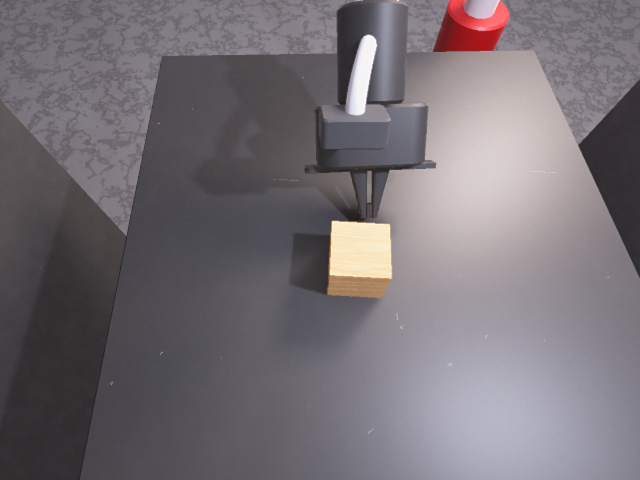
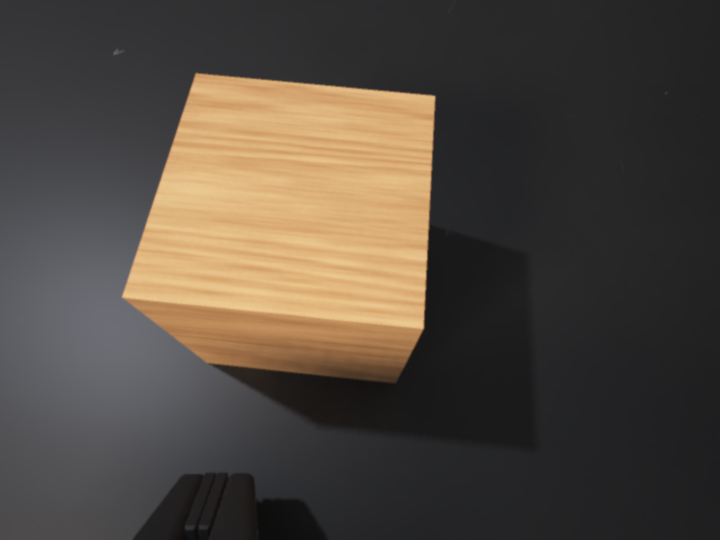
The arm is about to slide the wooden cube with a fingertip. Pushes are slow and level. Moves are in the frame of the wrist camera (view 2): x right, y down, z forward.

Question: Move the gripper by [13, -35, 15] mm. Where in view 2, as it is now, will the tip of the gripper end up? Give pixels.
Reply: [287, 322]

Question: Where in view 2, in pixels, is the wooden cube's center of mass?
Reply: [307, 245]

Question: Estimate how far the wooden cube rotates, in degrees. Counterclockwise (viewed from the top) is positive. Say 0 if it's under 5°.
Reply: 0

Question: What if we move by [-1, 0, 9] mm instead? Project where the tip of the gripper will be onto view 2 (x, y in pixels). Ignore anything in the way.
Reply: [226, 466]

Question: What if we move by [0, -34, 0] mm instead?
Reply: [218, 334]
